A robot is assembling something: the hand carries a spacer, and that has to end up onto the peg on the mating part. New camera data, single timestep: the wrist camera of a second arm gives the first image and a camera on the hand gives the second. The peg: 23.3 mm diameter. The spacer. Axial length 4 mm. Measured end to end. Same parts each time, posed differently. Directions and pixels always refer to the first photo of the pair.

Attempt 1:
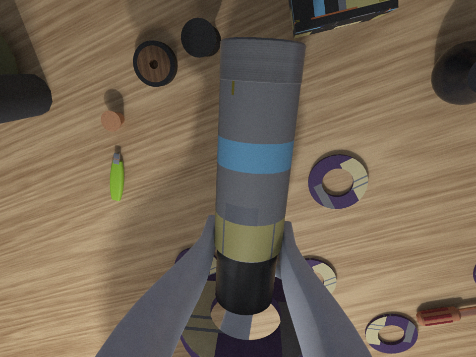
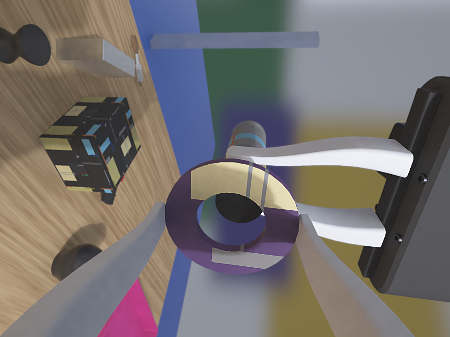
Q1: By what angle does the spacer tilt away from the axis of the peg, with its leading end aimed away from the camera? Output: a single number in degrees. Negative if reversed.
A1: 0

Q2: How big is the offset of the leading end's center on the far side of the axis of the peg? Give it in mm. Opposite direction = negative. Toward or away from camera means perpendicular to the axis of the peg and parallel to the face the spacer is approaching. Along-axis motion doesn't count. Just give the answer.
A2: +2.9

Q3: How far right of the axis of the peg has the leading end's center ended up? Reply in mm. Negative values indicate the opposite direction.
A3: +1.4

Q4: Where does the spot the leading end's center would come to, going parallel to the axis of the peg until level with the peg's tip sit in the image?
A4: (247, 289)

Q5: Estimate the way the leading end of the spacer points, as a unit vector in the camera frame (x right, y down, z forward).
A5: [0.06, -0.94, -0.34]

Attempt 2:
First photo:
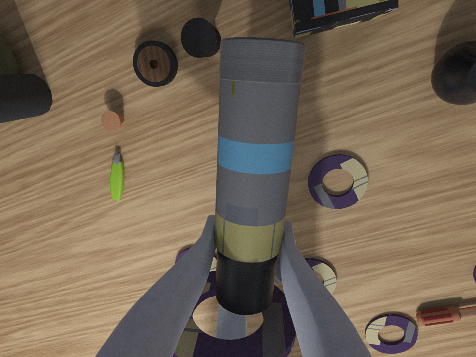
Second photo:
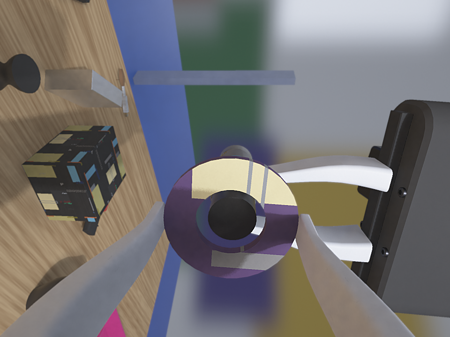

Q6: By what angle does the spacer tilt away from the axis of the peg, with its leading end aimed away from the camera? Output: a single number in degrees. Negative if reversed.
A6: +1

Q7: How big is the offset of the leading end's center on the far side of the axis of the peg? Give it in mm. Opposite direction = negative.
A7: +0.9

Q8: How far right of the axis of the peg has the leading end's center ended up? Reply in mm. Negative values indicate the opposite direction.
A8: -5.9

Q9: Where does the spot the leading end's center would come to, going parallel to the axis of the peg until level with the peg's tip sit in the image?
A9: (229, 291)

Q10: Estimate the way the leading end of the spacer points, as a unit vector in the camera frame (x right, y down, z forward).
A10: [0.06, -0.95, -0.31]

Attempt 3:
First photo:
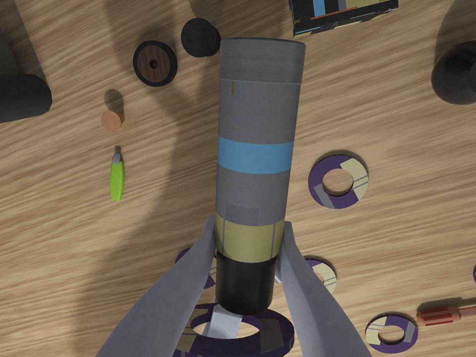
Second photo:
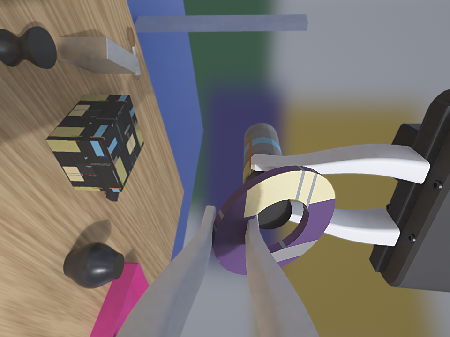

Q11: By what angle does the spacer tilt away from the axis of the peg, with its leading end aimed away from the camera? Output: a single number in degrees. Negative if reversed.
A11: +25

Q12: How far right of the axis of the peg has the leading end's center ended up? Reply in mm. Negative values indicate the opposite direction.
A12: -6.5

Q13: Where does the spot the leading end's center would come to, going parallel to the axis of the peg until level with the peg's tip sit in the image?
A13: (227, 292)

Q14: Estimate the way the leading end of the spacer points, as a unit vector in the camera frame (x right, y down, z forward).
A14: [0.02, -1.00, 0.09]

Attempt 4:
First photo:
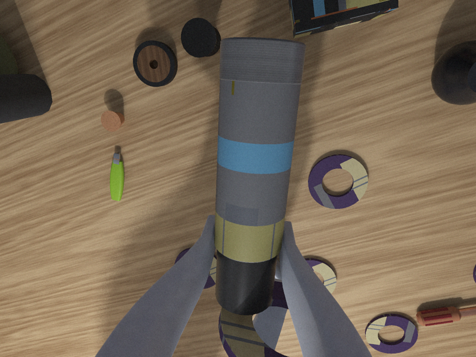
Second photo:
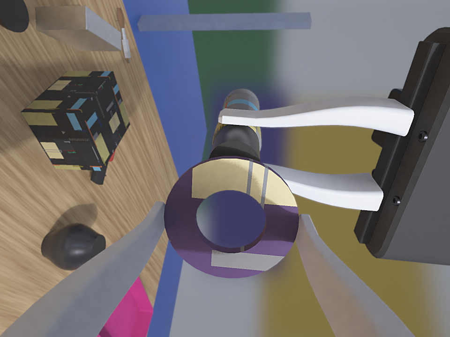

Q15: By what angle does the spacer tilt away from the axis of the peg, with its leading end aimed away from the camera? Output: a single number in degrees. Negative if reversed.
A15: +2

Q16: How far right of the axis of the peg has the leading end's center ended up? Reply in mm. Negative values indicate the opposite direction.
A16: +19.2

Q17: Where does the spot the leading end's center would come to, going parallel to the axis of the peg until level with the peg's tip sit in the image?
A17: (291, 299)

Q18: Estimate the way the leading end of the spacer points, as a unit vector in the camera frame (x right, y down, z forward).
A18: [0.22, -0.92, -0.32]

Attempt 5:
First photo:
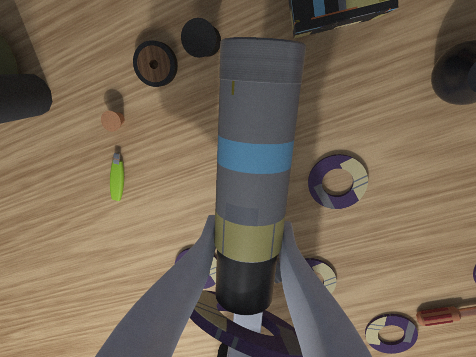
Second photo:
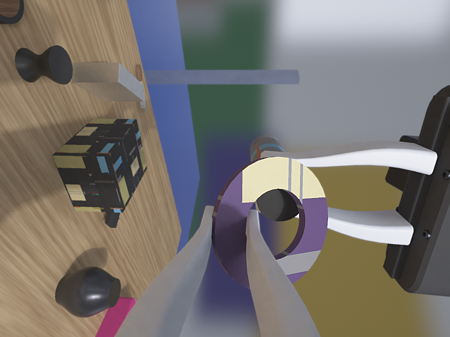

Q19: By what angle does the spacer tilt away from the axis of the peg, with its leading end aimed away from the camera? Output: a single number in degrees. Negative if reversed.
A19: +29

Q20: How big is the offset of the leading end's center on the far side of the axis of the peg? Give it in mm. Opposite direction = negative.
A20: +5.9

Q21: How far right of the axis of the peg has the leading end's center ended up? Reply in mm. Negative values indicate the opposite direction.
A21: +2.6

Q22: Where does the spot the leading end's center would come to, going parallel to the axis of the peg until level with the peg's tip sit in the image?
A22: (250, 284)

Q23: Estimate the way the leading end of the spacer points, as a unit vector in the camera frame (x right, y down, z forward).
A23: [0.36, -0.92, 0.14]
